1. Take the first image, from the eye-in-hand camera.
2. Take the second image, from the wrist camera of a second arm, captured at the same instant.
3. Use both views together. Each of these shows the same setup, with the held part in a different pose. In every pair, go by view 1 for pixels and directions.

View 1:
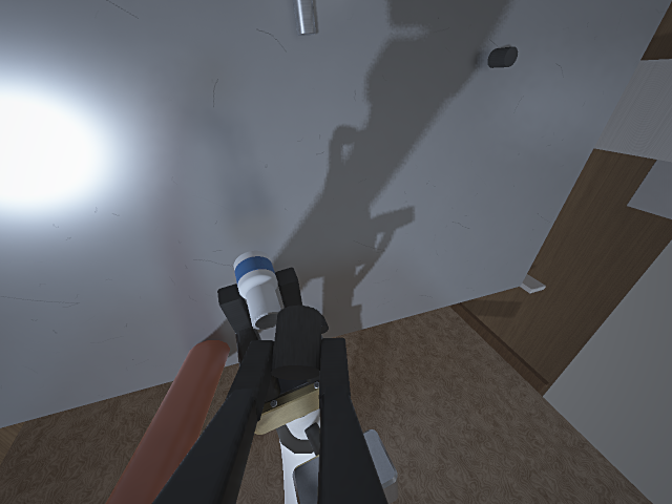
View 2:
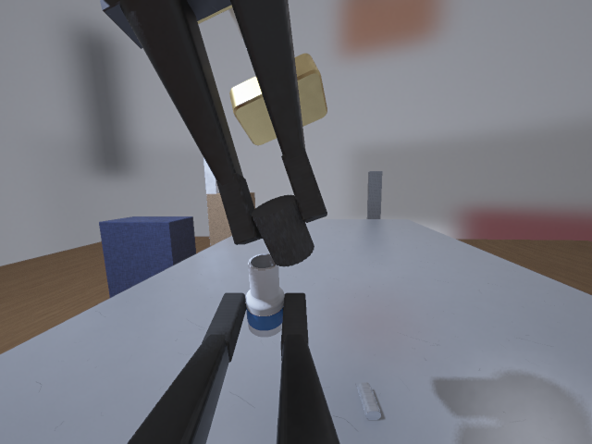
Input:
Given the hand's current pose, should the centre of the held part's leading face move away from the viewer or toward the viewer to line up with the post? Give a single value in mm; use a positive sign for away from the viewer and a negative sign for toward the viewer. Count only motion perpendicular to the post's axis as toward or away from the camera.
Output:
1.2
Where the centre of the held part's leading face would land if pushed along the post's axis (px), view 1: (297, 309)

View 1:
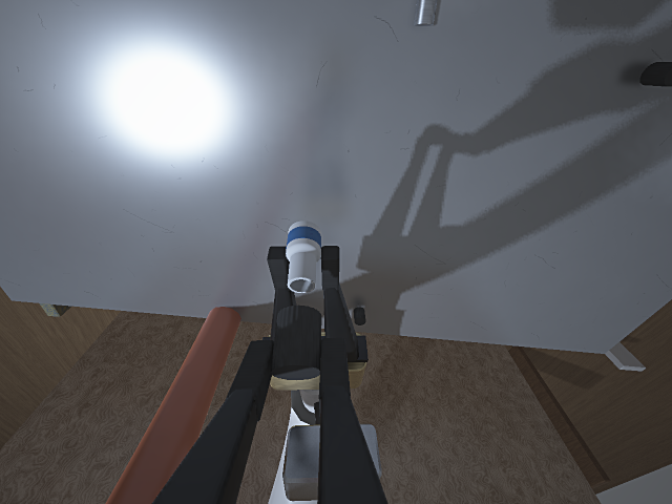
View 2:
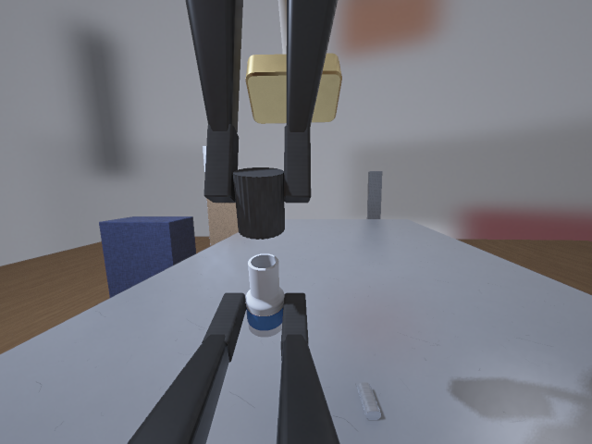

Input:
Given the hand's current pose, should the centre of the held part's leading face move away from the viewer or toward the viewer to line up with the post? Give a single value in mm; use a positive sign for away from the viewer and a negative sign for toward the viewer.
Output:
0.0
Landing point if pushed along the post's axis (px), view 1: (301, 286)

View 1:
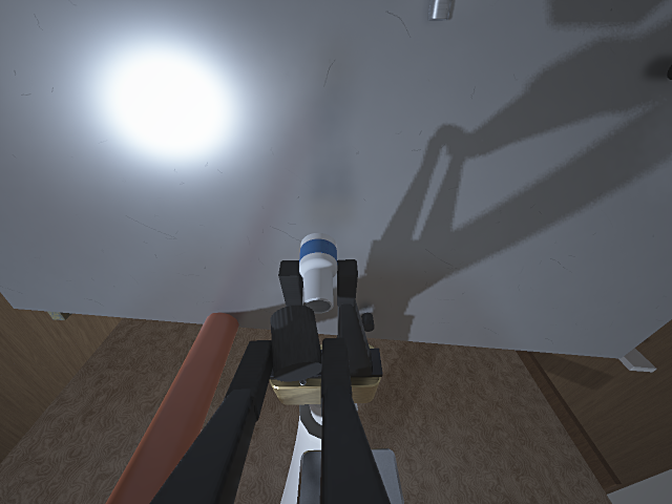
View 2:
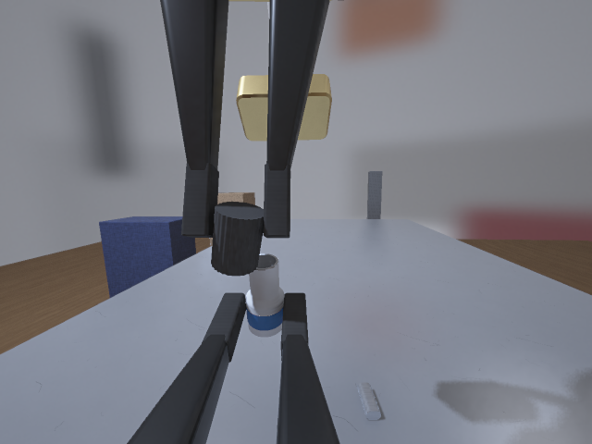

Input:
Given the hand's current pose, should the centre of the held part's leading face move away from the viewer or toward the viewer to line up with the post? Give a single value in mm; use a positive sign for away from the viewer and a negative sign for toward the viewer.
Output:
-5.6
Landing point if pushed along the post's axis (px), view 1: (293, 312)

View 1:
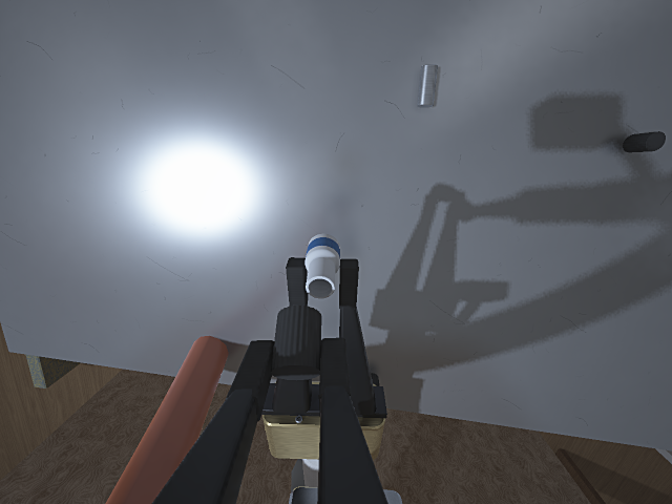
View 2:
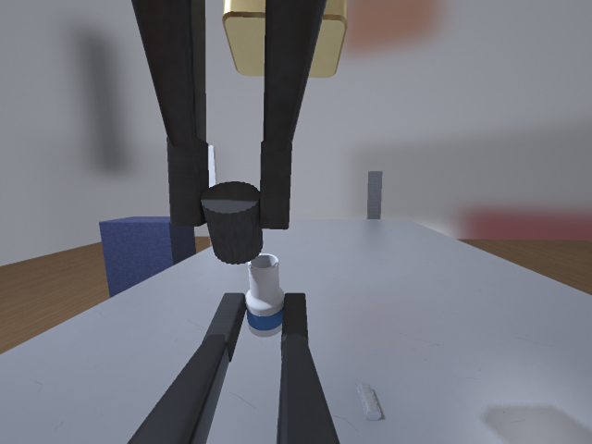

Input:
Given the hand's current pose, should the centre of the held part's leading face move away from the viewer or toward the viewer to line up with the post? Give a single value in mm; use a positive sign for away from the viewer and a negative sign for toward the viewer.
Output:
-7.4
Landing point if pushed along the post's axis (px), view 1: (302, 298)

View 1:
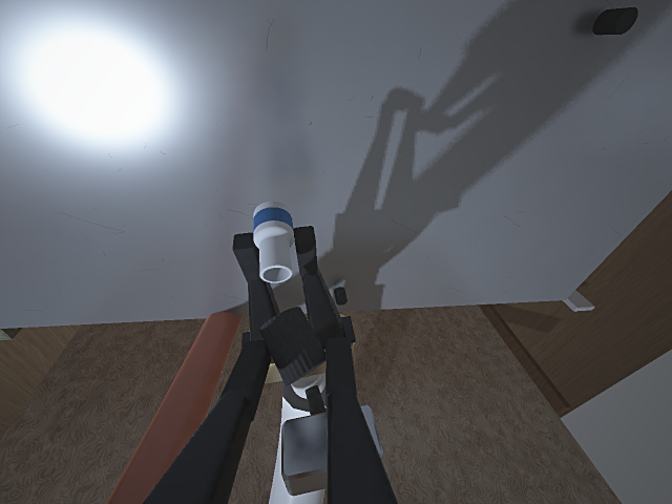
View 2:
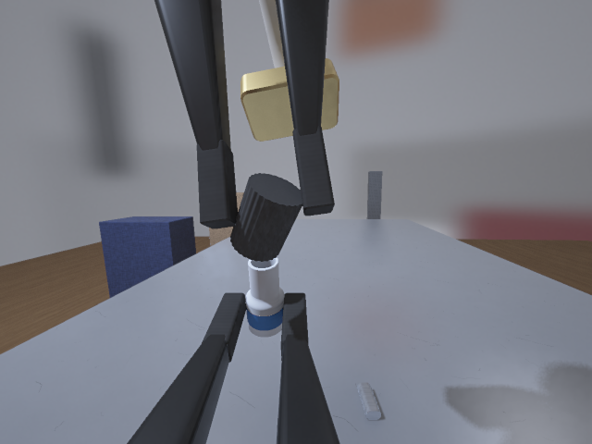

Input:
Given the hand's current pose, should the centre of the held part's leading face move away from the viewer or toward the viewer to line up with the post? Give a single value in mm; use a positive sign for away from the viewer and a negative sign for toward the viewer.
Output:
-10.8
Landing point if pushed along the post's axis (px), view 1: (278, 288)

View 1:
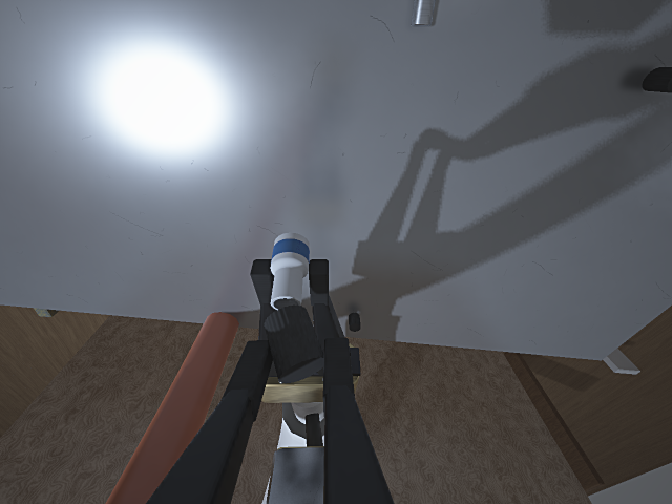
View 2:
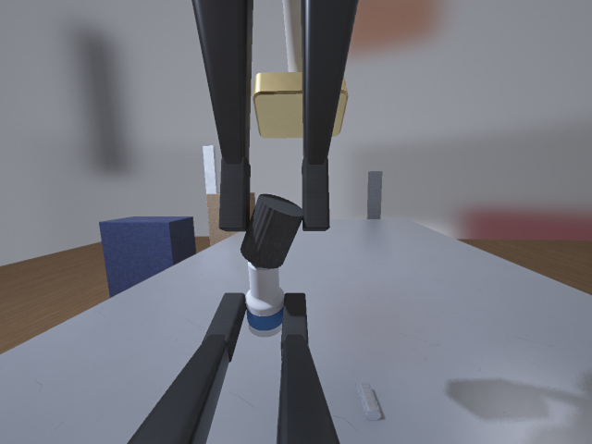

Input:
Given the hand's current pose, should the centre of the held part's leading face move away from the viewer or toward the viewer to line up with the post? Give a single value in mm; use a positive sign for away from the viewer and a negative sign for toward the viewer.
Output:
-2.7
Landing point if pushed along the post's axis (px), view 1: (287, 308)
